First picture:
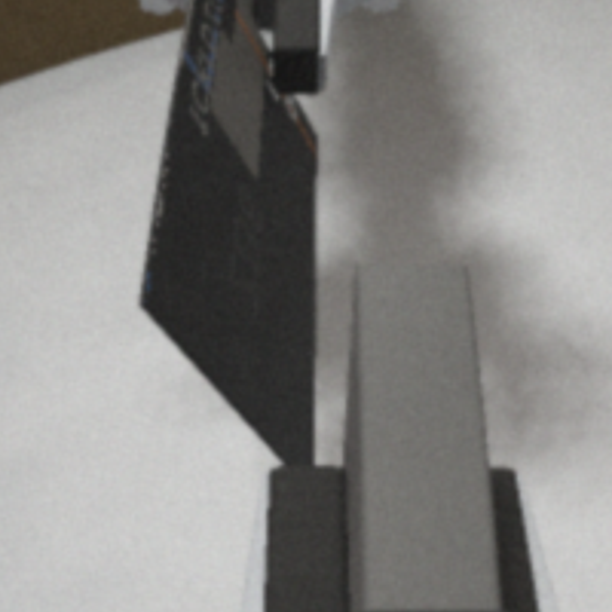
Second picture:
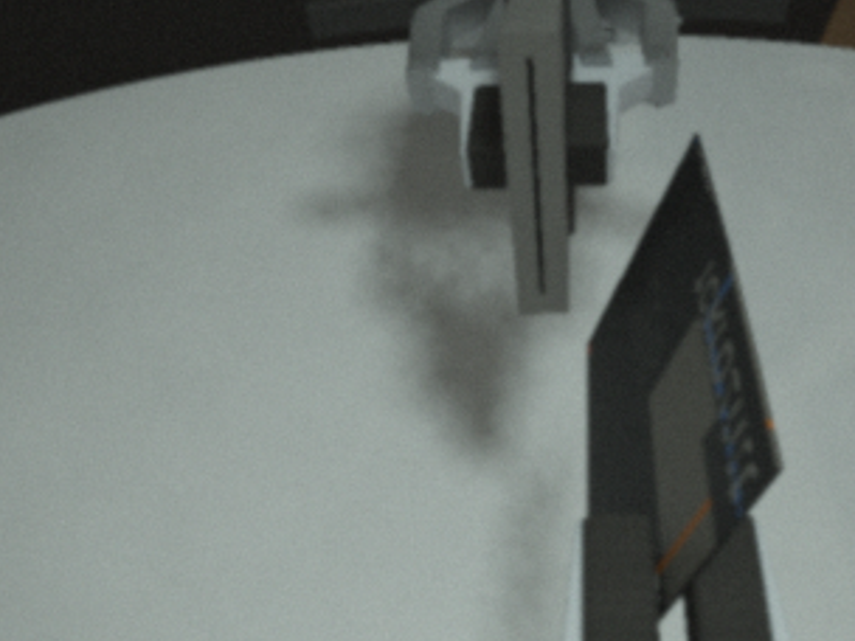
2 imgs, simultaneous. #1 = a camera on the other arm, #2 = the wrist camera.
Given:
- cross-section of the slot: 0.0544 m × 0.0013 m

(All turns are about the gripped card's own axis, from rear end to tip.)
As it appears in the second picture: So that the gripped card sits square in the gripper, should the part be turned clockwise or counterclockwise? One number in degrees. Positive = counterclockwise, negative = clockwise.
22

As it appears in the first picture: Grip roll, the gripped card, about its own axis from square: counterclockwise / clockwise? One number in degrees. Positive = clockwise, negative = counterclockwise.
-22

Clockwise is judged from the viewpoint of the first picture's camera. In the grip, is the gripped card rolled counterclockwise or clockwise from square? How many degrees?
counterclockwise, 22 degrees

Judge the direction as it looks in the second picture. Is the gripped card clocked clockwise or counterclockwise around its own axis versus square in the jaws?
clockwise
